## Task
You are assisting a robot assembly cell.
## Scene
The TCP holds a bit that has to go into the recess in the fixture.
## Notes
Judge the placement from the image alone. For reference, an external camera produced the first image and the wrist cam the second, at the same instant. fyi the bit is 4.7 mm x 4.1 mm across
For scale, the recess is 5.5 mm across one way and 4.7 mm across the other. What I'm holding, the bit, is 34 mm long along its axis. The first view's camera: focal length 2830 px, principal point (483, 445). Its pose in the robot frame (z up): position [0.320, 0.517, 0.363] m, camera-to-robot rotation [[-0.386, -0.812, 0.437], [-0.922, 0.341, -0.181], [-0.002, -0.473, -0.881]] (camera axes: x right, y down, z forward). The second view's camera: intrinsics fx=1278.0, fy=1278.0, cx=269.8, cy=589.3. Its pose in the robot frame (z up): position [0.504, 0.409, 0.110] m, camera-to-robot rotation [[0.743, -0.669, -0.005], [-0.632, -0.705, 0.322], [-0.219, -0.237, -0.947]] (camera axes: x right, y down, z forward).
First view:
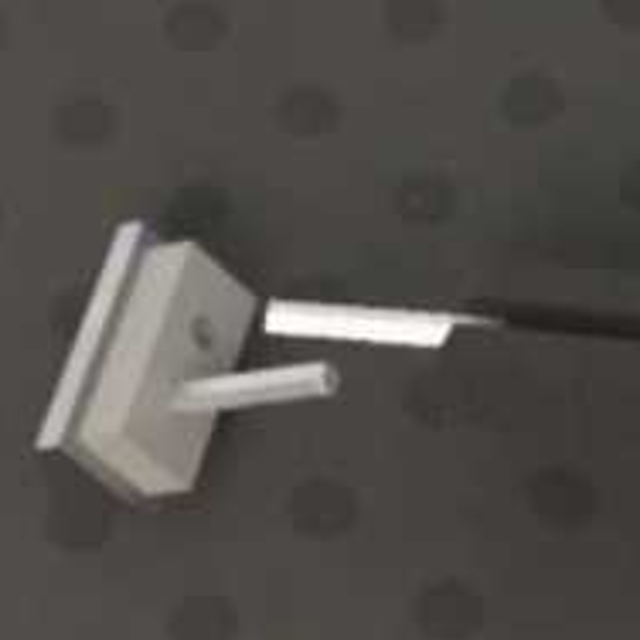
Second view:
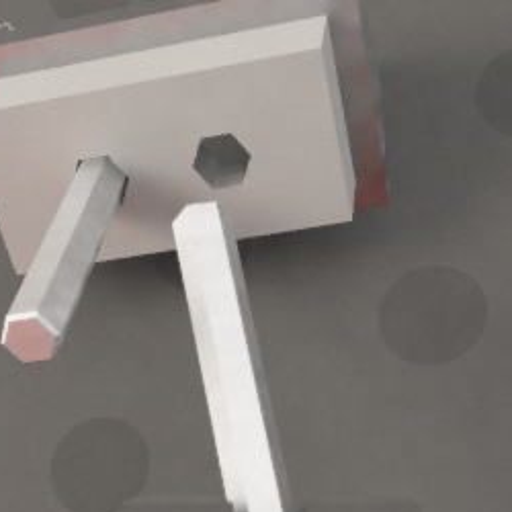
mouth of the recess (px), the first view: (204, 331)
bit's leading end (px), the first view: (268, 317)
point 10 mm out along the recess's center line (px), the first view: (256, 323)
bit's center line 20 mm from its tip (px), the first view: (409, 329)
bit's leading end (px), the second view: (200, 216)
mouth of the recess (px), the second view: (222, 161)
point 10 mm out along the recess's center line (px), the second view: (208, 210)
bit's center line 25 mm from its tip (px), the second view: (259, 500)
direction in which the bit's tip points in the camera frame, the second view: [-0.19, -0.93, 0.30]
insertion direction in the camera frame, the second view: [0.09, -0.65, 0.75]
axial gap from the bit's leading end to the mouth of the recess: 13.1 mm
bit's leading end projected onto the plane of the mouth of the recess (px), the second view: (219, 151)
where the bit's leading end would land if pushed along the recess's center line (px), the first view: (200, 328)

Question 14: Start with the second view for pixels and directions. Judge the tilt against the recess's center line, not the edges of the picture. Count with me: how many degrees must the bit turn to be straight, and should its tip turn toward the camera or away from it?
27 degrees, away from the camera.

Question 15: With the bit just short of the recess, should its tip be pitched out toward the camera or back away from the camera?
Back away from the camera

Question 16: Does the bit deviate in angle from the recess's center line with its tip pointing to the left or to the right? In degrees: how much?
left, 24°

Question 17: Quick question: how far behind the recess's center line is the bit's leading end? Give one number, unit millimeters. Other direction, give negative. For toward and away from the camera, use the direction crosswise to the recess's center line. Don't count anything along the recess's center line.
-0.8

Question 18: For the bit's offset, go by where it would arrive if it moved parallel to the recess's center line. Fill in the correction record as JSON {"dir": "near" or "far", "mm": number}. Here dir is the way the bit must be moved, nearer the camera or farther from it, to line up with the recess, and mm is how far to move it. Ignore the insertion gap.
{"dir": "far", "mm": 0.8}

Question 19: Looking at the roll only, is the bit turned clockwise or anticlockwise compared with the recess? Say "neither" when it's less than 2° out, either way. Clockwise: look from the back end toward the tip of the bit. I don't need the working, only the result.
clockwise

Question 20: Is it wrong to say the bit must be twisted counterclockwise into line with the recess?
No

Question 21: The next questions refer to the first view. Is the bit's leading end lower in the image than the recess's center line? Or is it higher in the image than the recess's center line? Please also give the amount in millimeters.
higher, 0.6 mm

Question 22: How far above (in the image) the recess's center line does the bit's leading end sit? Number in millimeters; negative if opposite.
0.6
